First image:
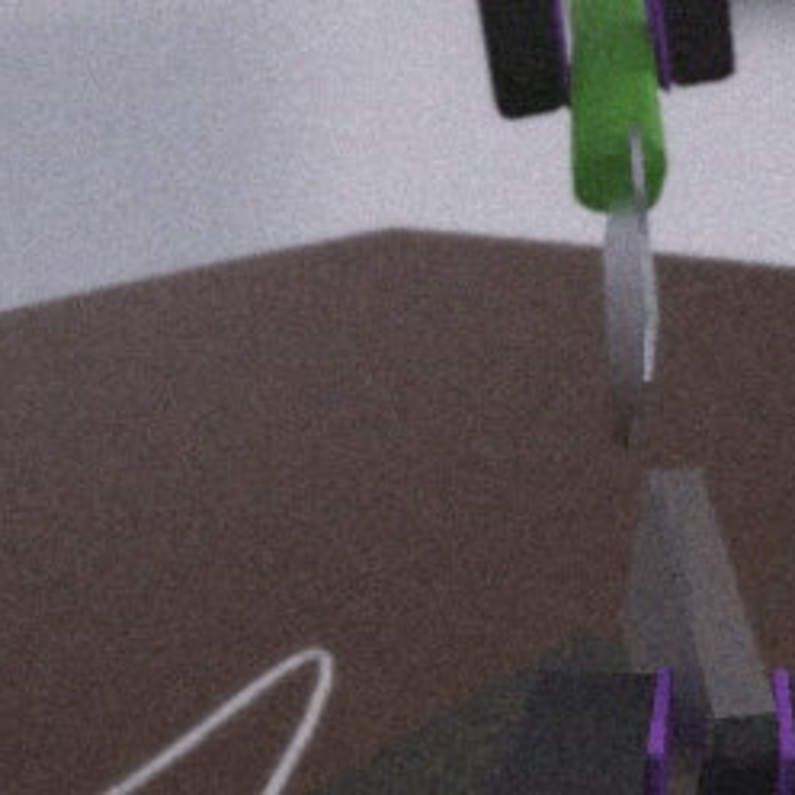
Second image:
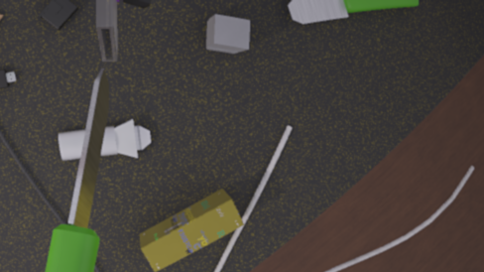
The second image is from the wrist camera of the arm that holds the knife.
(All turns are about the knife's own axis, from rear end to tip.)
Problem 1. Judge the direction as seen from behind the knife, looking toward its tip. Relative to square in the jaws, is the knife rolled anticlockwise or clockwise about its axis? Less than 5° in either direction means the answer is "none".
Anticlockwise
